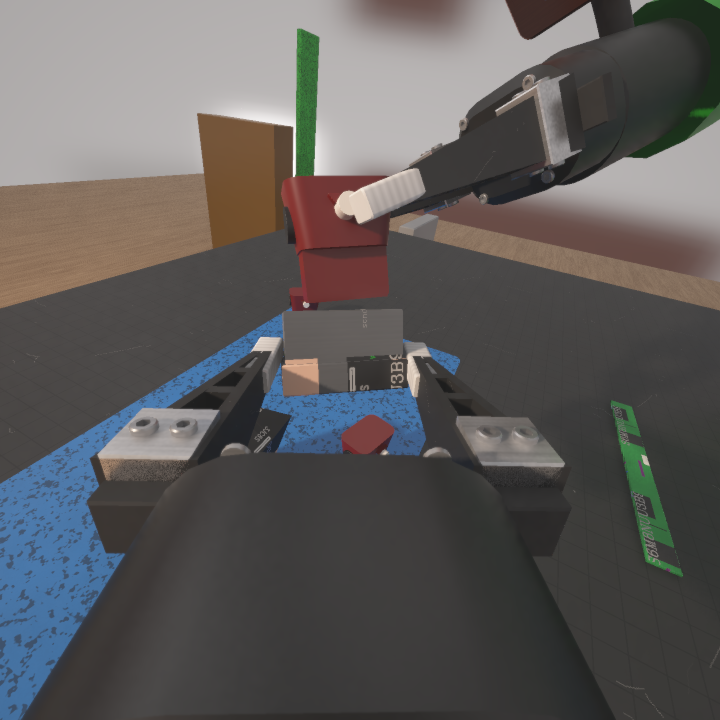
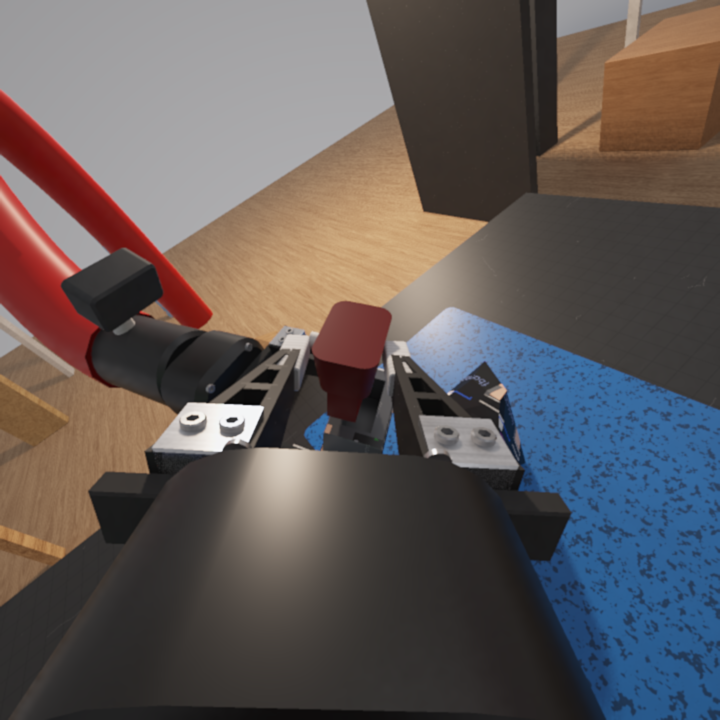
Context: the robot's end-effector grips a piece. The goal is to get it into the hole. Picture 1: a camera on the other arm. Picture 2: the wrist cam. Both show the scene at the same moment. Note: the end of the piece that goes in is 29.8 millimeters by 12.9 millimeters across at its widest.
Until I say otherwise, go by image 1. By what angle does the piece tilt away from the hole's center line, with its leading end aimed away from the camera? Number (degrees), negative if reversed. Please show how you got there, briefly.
Leading end at [345, 299]
30 mm back along its center line: [338, 214]
If it were straight, that would be at [343, 215]
The difference has a component of 1.5 px nearer to the camera
At about 0.8 px/mm, that's 1.5 / 0.8 = 1.9 mm
Its rear end leans asin(1.9 / 30) = 4° that way, so its leading end points further from the camera
=> 4
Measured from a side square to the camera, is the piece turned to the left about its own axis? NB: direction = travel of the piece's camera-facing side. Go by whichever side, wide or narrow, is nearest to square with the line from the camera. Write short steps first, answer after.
Across its leading end, its midline runs from [307, 303] to [381, 296]
Square to the camera, that would run from [307, 303] to [383, 296]
So it's rolled about 13° to the right
=> no
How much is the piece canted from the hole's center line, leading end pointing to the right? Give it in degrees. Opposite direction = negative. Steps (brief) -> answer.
Leading end at [345, 299]
30 mm back along its center line: [338, 214]
If it were straight, that would be at [343, 215]
The difference has a component of 5.3 px to the left
At about 2.79 px/mm, that's 5.3 / 2.79 = 1.9 mm
Its rear end leans asin(1.9 / 30) = 4° that way, so its leading end points to the right
=> 4
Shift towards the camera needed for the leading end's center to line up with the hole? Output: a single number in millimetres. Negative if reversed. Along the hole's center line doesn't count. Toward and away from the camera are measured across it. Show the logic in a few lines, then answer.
Image 1: leading end at [345, 299], hole at [338, 310]
Image 2: leading end at [349, 395], hole at [364, 401]
Let g be the gap along the axis, d the offset away from image 1's camera, and s the offset to the right in image 1
s ≈ 2.8 mm
In image 1 it looks 4.0 mm out along the axis: 1.0 g - 0.02 d = 4.0
In image 2 it looks -7.5 mm across the axis (right is positive): 0.96 d - 0.28 s = -7.5
Solving: g = 3.9 mm, d = -7.0 mm
=> -7.0
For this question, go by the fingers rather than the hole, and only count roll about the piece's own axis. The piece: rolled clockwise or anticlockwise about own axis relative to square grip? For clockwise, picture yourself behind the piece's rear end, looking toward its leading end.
clockwise
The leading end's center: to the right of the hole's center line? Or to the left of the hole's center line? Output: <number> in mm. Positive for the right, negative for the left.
2.8
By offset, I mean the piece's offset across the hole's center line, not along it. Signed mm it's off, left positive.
-2.8 mm
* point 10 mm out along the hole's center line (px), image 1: [338, 284]
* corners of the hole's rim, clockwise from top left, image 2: [359, 373], [385, 381], [370, 433], [341, 424]
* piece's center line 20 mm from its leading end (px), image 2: [351, 365]
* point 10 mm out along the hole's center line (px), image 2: [367, 389]
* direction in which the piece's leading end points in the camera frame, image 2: [-0.07, 0.70, 0.71]
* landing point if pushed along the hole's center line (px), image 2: [349, 399]
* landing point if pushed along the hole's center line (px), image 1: [346, 310]
